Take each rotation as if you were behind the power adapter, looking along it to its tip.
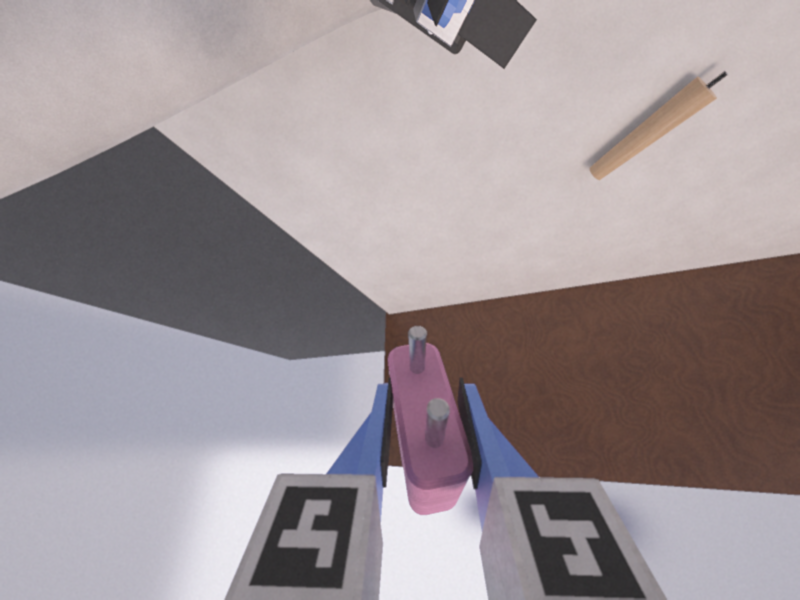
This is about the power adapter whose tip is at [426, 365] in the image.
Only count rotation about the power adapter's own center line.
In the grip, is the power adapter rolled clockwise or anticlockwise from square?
Clockwise

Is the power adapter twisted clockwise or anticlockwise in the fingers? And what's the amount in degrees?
Clockwise, 11°
